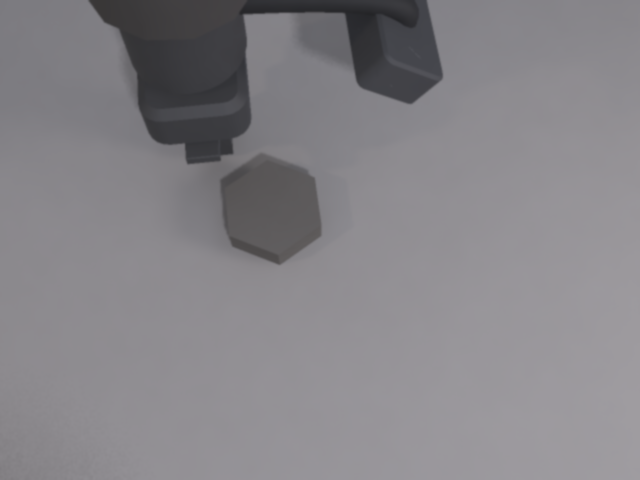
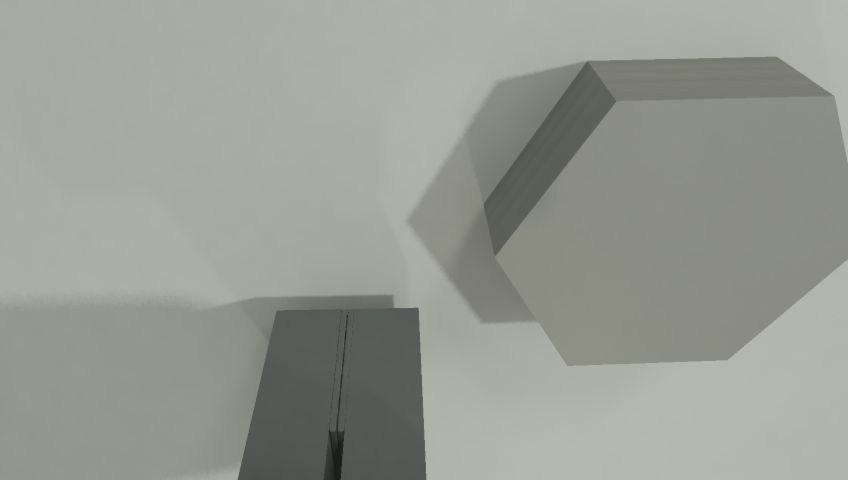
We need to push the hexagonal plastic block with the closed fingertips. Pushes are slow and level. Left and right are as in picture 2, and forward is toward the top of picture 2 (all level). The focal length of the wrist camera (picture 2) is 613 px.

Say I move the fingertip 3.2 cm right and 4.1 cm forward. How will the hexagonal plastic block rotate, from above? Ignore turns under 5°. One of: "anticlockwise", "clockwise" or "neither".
clockwise
